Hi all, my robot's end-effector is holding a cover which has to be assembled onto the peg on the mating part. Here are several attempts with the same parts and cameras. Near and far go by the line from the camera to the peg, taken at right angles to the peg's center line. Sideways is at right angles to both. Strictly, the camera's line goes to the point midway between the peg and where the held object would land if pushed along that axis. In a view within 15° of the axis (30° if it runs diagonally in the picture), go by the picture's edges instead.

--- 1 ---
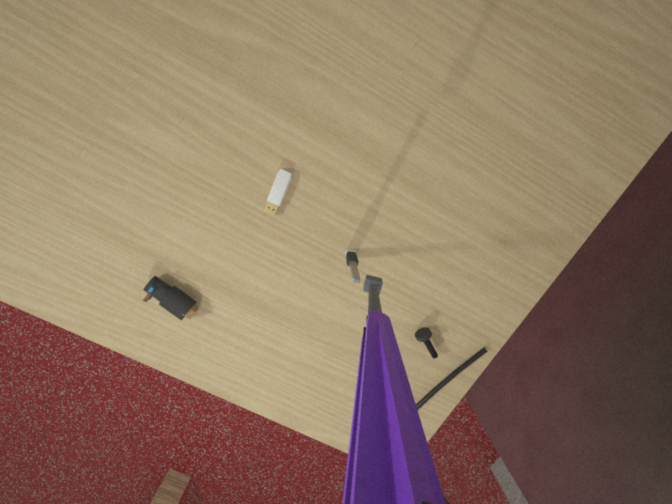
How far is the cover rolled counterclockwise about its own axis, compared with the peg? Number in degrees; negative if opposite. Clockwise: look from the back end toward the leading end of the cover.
-3
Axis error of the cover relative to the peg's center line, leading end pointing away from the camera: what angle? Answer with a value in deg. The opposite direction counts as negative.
2

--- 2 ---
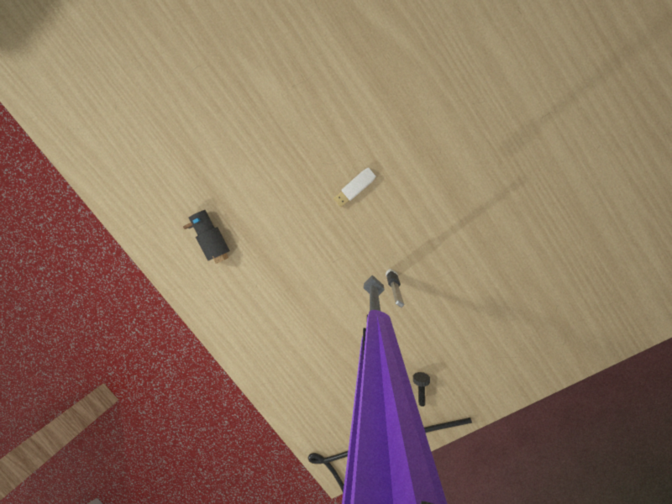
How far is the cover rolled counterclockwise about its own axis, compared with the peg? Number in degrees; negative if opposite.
-8
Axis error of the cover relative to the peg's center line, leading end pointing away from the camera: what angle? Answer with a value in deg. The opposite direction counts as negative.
0

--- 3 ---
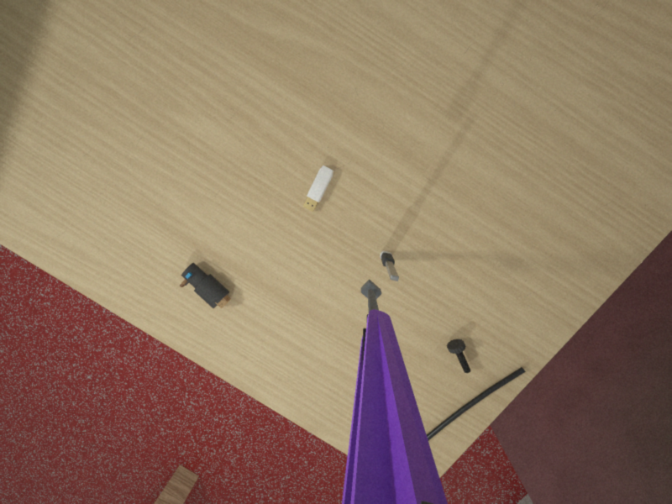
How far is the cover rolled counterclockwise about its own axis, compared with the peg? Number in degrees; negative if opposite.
-28
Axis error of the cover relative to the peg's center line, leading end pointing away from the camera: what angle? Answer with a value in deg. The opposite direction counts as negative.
2

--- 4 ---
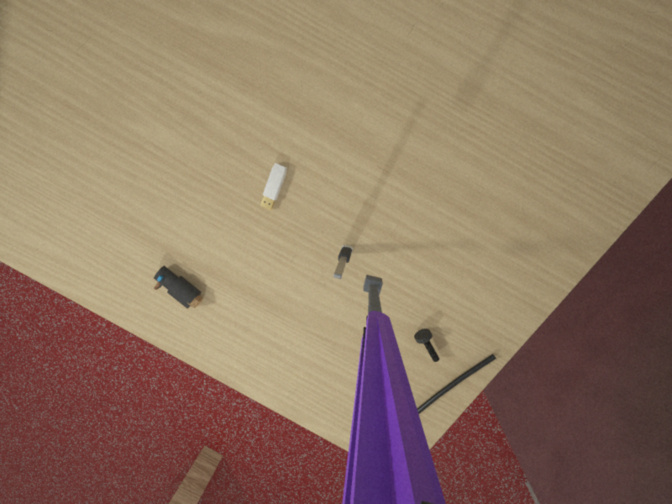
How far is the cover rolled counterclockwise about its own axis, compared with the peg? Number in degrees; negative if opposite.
-4
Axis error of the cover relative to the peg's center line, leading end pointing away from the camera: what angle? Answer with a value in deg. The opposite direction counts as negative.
2

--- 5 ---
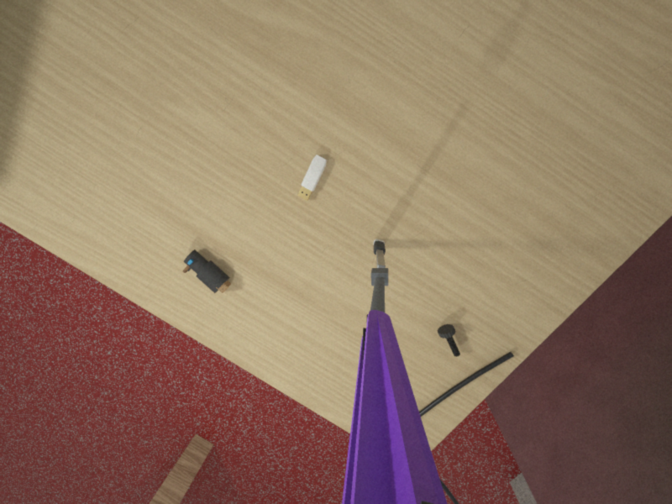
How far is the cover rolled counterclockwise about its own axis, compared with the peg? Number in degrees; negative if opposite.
16
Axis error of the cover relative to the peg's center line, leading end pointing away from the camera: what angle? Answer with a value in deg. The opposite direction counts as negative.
-3

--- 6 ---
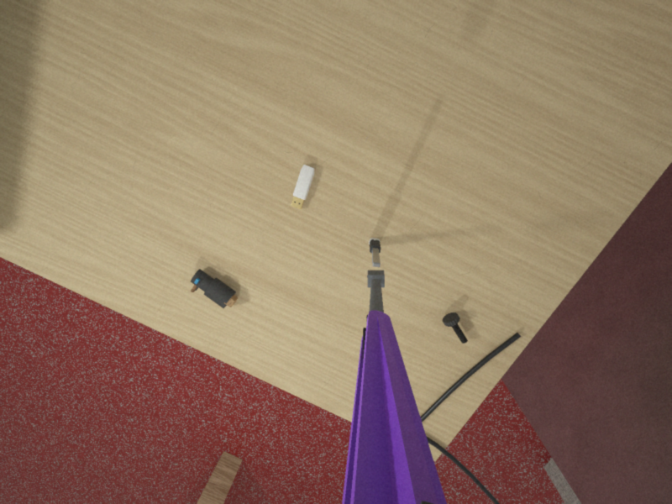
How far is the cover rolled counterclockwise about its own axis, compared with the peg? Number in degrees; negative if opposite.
8
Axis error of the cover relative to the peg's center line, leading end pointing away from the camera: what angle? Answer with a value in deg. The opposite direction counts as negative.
-2

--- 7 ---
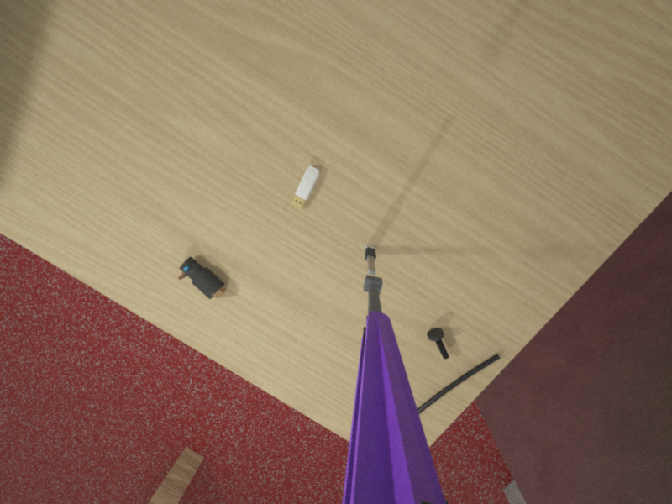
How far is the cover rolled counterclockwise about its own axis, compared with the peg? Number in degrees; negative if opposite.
0
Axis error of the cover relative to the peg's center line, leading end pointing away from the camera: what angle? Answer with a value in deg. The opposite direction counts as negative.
0

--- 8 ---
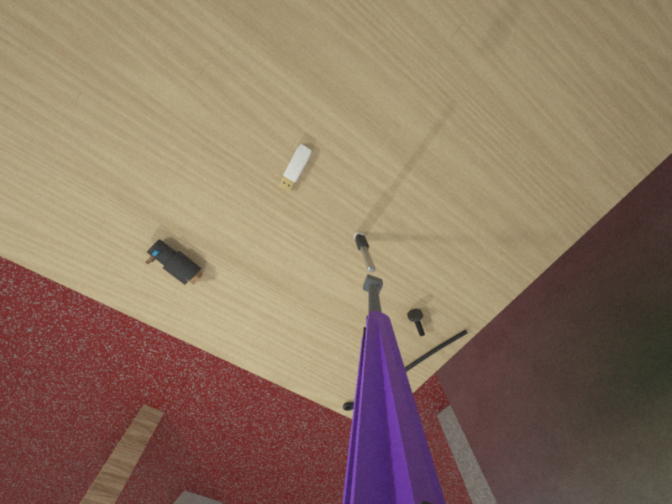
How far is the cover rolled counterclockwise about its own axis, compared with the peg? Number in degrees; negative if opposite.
-2
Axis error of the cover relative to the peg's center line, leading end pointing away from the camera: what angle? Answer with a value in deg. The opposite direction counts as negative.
12
